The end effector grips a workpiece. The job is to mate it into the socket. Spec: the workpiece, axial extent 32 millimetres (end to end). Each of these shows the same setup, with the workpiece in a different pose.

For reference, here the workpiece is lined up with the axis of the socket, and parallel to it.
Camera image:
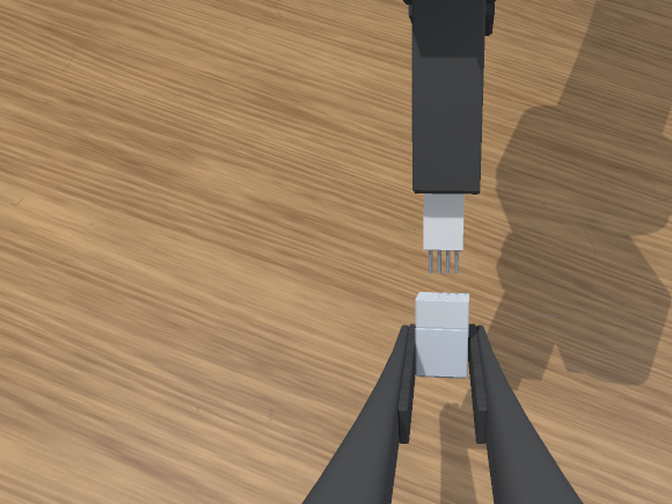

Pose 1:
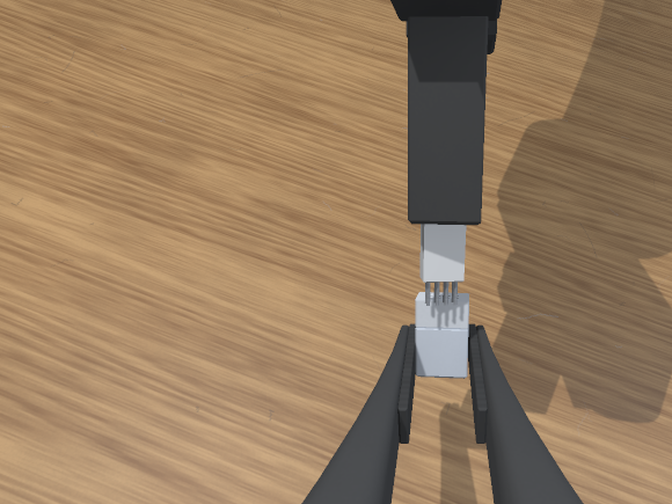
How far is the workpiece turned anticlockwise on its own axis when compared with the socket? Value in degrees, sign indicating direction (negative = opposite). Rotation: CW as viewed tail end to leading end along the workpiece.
15
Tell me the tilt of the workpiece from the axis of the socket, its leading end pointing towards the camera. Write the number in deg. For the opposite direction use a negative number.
-1
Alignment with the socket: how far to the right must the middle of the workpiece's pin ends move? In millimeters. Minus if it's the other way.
0.6
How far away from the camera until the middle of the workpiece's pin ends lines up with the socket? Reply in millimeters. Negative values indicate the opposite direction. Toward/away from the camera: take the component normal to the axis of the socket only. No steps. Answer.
8.7
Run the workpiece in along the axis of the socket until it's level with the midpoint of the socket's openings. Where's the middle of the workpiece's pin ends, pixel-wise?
(440, 304)

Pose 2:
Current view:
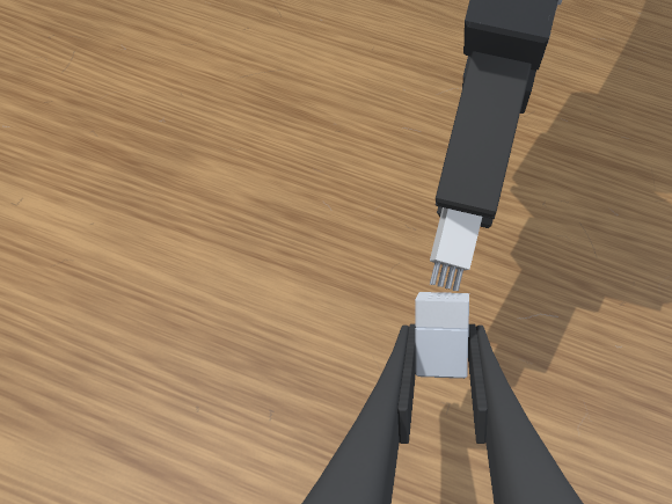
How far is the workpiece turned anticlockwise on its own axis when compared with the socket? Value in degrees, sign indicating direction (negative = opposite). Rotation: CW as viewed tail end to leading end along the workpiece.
21
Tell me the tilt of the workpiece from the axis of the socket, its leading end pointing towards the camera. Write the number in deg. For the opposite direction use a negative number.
17
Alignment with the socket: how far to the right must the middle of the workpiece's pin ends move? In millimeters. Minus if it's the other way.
-0.2
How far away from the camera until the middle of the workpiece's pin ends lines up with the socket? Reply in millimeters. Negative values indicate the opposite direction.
-2.6
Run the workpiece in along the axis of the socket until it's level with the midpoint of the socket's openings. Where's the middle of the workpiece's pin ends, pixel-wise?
(443, 294)

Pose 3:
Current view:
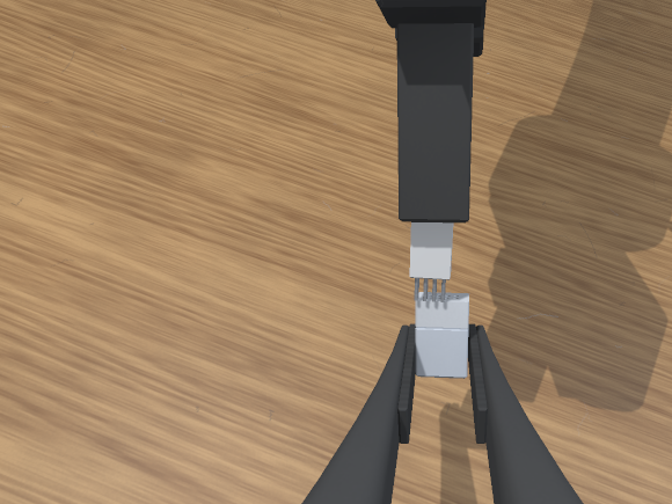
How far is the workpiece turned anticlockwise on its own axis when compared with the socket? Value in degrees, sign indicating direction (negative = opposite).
0
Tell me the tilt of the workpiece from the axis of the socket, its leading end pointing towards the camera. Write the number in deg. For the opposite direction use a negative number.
-1
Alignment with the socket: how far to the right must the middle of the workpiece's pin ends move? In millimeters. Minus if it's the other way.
4.0
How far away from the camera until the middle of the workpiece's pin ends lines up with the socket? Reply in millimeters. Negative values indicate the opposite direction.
5.1
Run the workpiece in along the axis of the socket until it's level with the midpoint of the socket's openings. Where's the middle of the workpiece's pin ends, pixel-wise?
(429, 301)

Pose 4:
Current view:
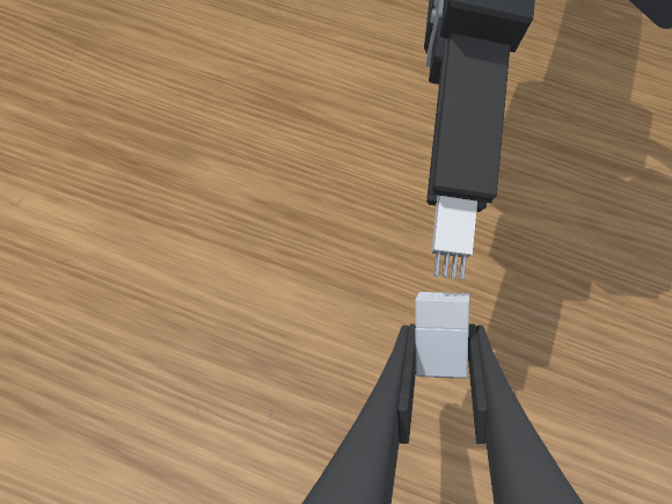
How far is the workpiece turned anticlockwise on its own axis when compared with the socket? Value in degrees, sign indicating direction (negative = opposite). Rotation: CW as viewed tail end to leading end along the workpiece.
12
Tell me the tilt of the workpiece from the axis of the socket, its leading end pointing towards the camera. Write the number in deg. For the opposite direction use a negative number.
19
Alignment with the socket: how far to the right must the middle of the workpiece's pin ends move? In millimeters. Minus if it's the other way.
-1.7
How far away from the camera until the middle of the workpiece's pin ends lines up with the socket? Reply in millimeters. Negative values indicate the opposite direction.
2.0
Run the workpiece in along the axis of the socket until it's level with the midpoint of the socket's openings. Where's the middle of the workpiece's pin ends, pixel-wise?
(448, 298)

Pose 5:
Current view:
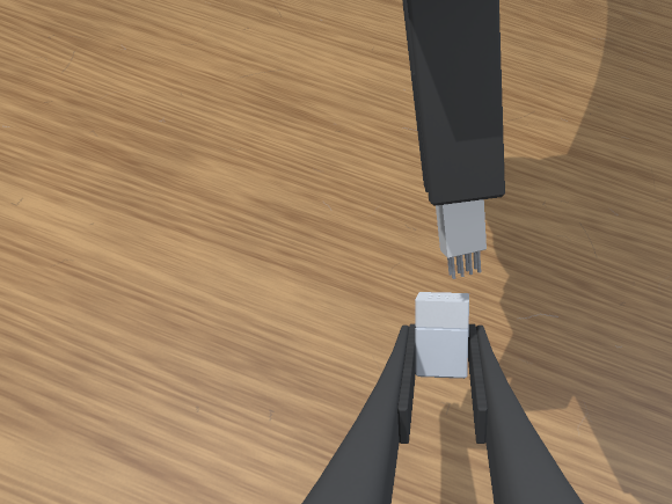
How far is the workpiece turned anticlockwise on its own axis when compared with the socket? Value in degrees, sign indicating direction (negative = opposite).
22
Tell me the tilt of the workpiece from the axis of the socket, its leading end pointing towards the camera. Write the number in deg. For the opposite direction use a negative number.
-14
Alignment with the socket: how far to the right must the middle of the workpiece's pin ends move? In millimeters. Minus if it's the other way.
-6.2
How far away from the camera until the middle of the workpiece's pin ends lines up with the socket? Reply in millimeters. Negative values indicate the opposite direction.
6.8
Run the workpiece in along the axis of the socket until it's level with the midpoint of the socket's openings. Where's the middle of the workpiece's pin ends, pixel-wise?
(464, 303)

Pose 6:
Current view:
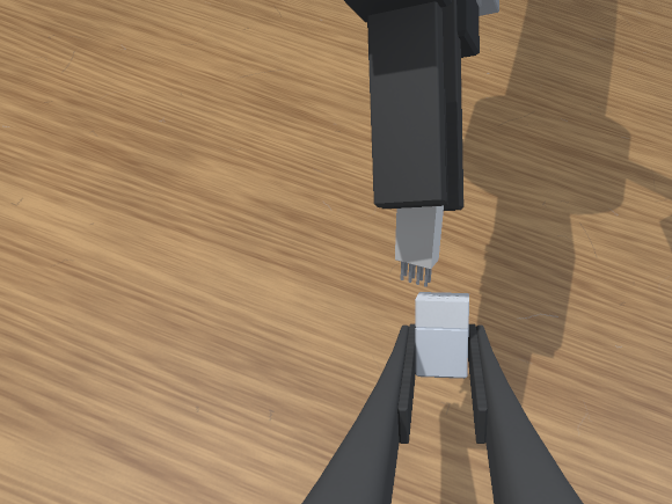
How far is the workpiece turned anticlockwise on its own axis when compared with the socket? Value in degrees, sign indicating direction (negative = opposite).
-15
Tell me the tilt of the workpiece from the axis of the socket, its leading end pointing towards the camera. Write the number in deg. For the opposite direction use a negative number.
-19
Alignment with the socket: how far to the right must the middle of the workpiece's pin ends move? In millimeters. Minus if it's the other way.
8.3
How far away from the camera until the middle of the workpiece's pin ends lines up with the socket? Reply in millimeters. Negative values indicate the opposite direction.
-0.8
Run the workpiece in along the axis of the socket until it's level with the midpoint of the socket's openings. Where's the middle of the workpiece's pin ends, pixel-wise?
(415, 296)

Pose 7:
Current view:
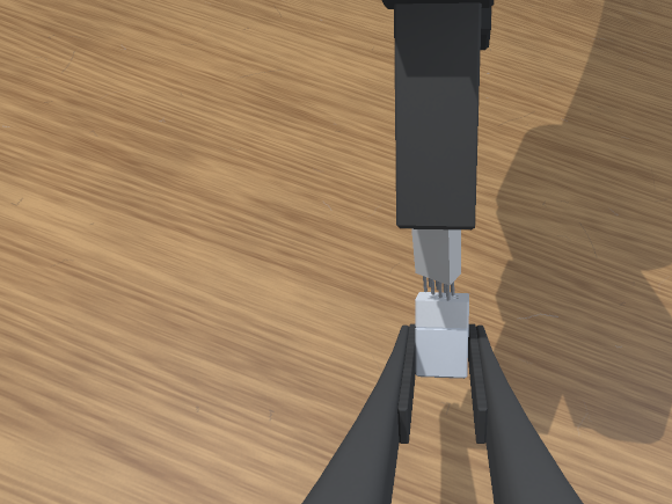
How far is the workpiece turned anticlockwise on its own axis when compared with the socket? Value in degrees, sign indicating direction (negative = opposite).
-28
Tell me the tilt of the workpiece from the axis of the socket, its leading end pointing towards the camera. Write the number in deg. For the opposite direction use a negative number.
-27
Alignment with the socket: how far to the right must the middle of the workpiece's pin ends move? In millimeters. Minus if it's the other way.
1.2
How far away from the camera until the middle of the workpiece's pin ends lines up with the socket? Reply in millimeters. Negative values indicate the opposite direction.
4.4
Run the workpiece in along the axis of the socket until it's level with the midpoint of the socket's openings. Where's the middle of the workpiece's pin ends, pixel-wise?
(439, 300)
